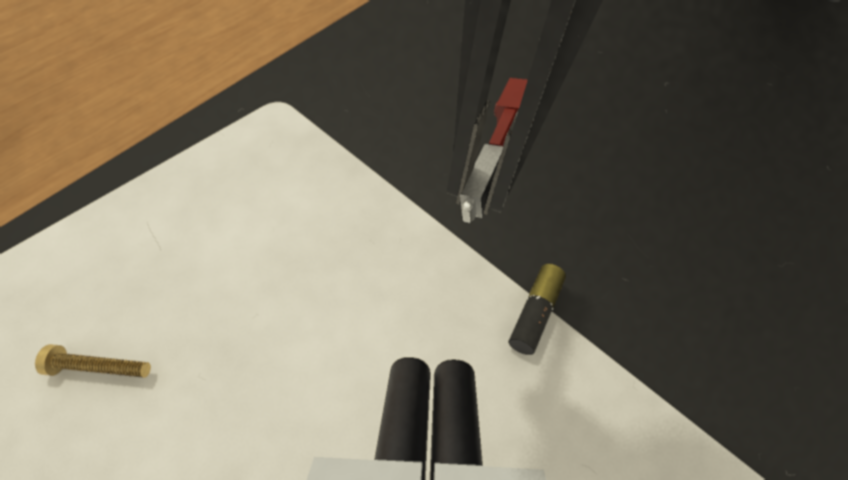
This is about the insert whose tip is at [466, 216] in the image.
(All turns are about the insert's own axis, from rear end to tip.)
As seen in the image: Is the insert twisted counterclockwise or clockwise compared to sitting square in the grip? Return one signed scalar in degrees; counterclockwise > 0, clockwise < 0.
14

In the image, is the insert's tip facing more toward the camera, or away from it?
toward
